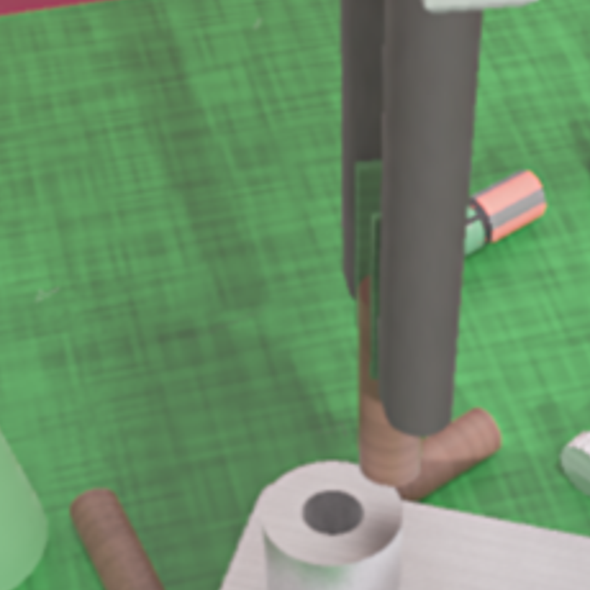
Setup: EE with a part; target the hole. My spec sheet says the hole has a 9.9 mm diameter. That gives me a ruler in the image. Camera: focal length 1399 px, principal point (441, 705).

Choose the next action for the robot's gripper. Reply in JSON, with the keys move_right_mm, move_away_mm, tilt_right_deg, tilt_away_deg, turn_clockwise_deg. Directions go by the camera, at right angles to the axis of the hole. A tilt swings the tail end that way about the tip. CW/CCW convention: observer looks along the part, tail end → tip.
{"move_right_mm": -8.8, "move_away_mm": -2.9, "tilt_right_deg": 0, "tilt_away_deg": -1, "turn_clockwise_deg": 0}
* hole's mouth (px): (332, 512)
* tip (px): (389, 464)
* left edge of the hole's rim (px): (301, 512)
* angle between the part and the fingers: 1°
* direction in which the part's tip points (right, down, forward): [-0.05, 0.60, 0.80]
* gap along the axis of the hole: 7.6 mm
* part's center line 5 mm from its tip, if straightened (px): (390, 440)
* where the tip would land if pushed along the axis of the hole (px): (388, 499)
